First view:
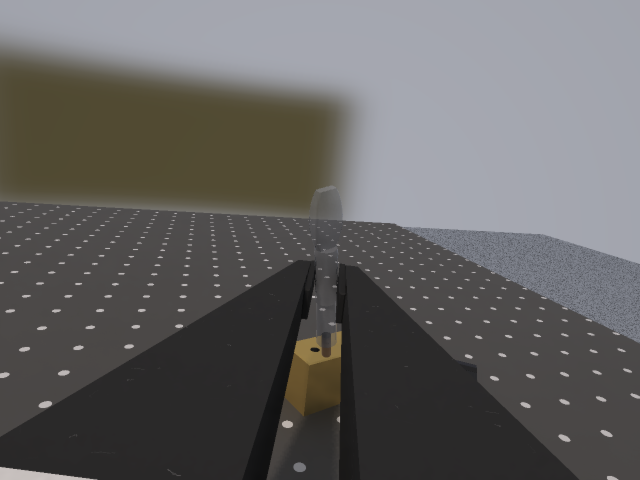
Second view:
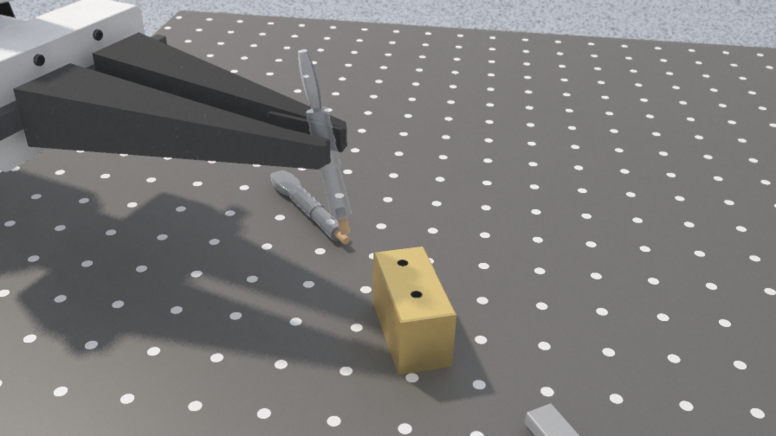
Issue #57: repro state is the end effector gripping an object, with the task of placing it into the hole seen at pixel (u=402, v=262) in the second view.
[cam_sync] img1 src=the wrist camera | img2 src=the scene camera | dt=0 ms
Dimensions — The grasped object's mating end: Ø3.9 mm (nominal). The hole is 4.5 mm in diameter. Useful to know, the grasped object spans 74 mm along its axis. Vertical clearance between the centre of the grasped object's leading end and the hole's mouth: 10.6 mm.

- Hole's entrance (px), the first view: (315, 349)
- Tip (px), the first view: (326, 354)
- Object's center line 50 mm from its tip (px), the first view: (326, 251)
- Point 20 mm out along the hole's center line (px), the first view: (319, 310)
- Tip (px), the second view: (345, 233)
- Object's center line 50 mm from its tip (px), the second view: (317, 113)
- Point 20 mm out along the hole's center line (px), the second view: (404, 221)
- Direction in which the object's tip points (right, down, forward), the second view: [0.19, 0.92, 0.35]
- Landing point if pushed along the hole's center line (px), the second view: (345, 254)
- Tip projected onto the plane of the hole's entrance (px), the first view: (323, 377)
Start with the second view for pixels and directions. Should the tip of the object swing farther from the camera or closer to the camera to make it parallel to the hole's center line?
Farther
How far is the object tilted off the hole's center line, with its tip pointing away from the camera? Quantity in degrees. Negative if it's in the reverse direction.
-12
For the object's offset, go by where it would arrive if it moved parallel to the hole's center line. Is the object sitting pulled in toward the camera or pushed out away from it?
Pushed out away from the camera, 5.4 mm.
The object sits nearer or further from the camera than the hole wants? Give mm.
Further, 5.4 mm.
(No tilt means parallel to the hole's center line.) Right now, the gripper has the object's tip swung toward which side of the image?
Right
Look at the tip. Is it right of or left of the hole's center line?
Left
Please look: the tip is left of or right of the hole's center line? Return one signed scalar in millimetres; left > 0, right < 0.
23.2
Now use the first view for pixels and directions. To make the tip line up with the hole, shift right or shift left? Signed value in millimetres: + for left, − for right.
5.3
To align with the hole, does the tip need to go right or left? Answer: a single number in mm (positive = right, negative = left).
-5.3
